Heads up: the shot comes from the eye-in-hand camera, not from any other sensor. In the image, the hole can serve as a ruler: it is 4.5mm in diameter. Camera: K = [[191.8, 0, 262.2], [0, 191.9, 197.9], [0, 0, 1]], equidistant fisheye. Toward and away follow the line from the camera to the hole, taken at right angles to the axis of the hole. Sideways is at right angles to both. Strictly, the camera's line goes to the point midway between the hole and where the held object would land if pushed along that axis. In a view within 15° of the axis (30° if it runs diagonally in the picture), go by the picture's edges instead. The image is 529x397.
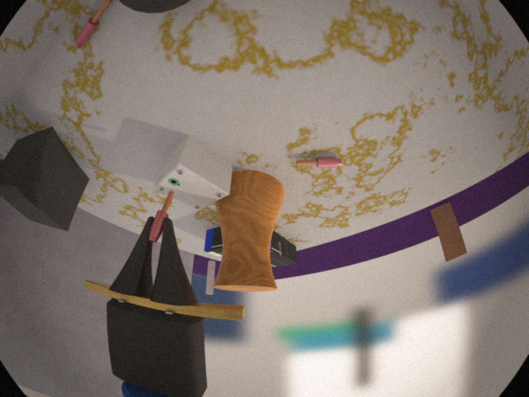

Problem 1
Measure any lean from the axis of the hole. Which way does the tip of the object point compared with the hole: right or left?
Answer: Right
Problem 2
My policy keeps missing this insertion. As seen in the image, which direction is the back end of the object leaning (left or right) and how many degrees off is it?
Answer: Left, 7 degrees
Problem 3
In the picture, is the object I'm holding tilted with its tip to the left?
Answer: No
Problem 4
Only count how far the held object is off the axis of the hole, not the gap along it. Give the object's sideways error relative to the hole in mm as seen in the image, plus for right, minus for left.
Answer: +1.2 mm
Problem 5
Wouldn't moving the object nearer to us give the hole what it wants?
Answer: No
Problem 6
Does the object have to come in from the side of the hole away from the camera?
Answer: No
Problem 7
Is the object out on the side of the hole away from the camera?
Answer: No
